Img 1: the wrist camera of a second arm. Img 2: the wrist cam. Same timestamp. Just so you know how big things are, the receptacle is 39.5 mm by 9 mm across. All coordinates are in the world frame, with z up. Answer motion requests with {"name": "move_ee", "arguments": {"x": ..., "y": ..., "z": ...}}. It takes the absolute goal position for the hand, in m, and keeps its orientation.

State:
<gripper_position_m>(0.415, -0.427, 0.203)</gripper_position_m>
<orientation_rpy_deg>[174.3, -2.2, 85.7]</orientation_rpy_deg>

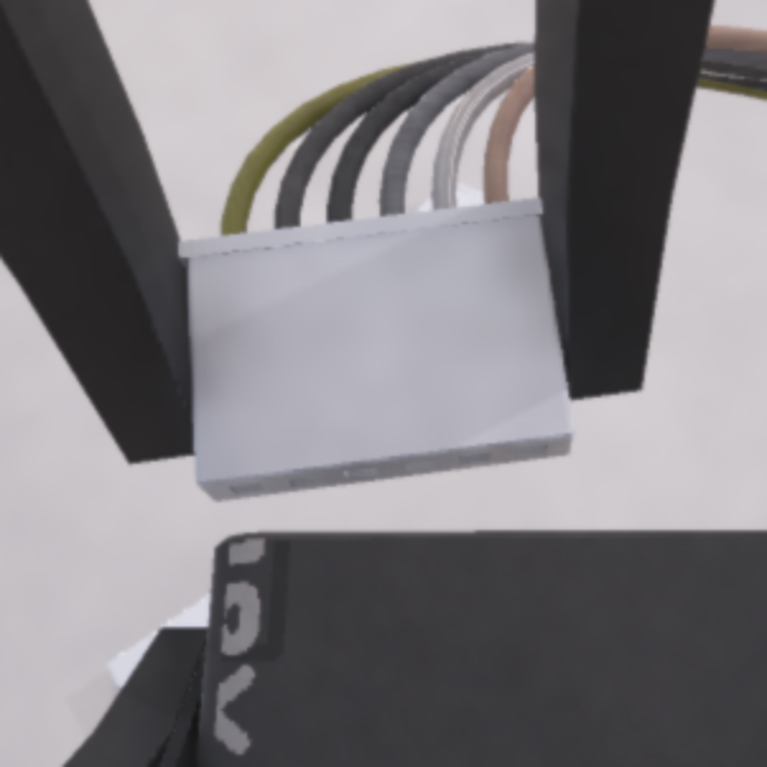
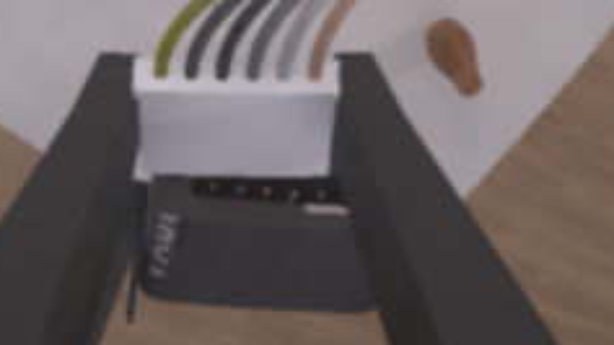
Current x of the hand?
0.415 m
